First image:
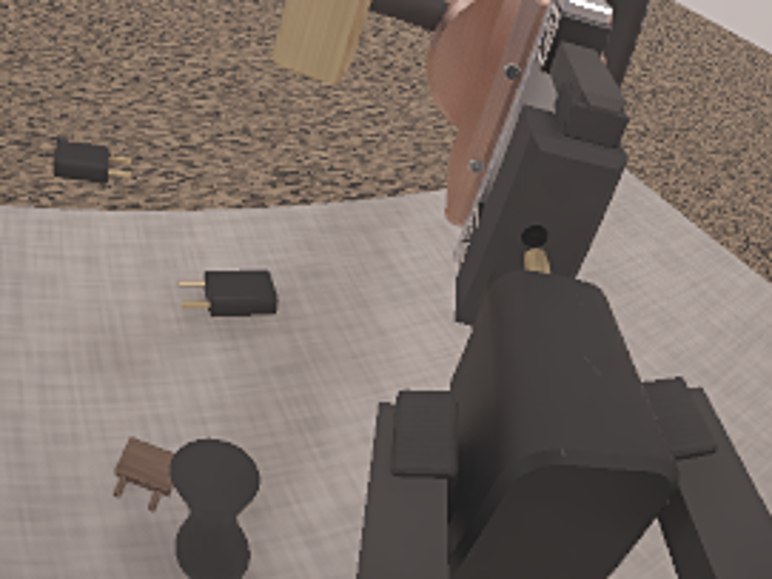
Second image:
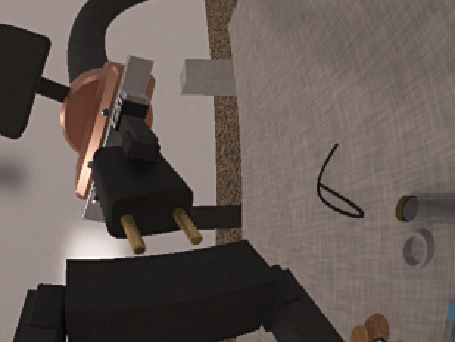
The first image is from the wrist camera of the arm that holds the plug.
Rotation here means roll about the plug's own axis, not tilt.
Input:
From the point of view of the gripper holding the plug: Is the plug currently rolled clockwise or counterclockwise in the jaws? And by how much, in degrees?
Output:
Clockwise, 14.8°
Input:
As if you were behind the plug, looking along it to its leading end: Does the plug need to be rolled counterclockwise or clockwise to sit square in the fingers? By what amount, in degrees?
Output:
Counterclockwise, 14.8°
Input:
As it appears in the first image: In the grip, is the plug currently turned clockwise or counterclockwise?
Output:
Clockwise
